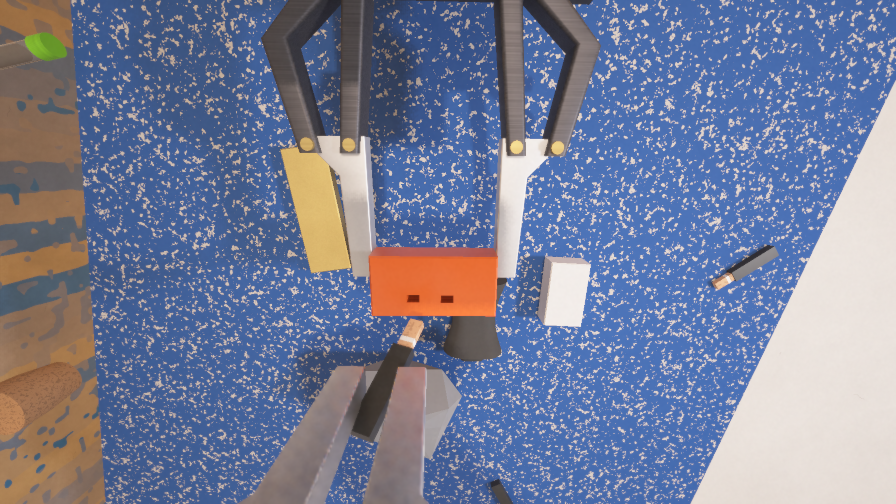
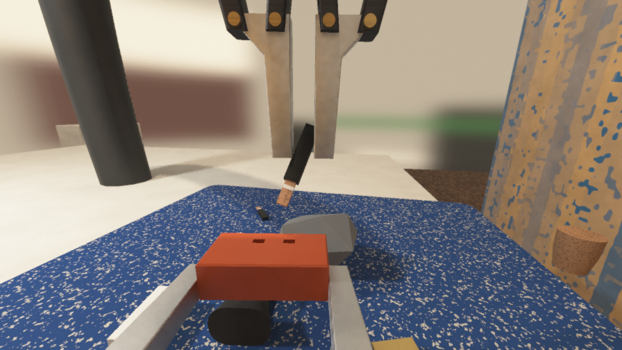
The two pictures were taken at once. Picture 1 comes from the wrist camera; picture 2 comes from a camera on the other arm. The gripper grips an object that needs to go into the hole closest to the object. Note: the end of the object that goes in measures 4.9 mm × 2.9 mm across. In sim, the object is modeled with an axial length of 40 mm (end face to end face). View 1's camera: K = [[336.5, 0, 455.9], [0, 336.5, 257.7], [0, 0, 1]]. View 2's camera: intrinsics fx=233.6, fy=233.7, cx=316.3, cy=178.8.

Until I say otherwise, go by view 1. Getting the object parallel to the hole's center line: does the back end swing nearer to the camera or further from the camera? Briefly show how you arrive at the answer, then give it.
If it were straight, the object would be seen about 26° from end-on
It's seen about 60° from end-on
Its back end leans 60 - 26 = 34° further from the camera, so its leading end points nearer to the camera
=> nearer
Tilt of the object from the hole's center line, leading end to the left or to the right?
right
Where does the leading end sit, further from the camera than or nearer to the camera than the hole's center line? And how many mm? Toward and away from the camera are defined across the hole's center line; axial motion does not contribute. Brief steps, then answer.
View 1: leading end at (417, 322), hole at (413, 298)
View 2: leading end at (281, 204), hole at (289, 241)
Let g be the gap along the axis, d the offset away from view 1's camera, and s the offset to the right in view 1
s ≈ 3.7 mm
In view 1 it looks 7.6 mm out along the axis: 0.39 g + 0.92 d - 0.03 s = 7.6
In view 2 it looks 15.6 mm out along the axis: 0.87 g + 0.47 d + 0.18 s = 15.6
Solving: g = 16.4 mm, d = 1.4 mm
=> further, 1.4 mm
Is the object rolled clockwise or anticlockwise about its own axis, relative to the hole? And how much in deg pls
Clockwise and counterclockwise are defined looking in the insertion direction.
clockwise, 1°
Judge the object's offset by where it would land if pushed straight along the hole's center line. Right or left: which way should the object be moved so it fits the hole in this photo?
left
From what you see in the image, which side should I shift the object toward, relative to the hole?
The left
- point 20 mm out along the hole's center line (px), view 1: (406, 320)
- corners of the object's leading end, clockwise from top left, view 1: (410, 318), (423, 321), (424, 326), (411, 323)
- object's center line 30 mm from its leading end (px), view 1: (376, 403)
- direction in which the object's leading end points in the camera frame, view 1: [0.32, -0.66, 0.68]
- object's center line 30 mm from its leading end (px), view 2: (305, 144)
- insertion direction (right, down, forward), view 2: [-0.02, 0.96, 0.26]
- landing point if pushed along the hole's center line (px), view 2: (282, 238)
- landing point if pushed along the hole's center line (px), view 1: (421, 304)
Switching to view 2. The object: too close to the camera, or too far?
Too far
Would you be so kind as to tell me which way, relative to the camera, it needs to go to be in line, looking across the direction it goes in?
Toward the camera
